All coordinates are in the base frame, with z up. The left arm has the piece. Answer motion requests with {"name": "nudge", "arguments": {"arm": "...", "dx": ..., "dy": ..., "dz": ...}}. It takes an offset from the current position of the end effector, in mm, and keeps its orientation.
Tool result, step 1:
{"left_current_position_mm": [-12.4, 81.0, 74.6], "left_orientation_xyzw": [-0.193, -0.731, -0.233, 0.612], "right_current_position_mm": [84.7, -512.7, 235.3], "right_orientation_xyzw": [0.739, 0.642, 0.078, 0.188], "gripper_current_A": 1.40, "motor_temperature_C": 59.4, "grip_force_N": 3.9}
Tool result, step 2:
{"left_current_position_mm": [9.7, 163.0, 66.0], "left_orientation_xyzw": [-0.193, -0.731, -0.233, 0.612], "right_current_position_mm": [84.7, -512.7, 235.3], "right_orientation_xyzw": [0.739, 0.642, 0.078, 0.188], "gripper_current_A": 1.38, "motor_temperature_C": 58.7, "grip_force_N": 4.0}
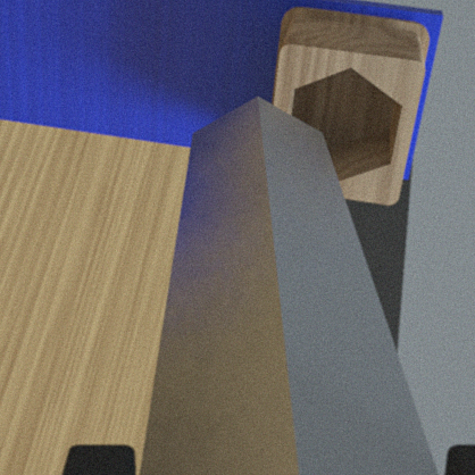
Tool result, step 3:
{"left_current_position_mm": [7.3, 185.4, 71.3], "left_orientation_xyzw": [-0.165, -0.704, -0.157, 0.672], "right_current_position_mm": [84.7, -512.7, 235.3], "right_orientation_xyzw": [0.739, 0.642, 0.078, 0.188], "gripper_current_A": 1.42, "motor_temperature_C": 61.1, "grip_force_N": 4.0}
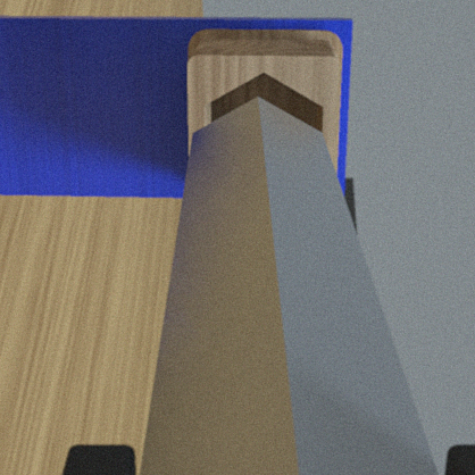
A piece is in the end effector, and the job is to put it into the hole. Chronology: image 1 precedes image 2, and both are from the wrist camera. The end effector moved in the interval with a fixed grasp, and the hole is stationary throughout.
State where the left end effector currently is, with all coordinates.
[7.3, 185.4, 71.3]
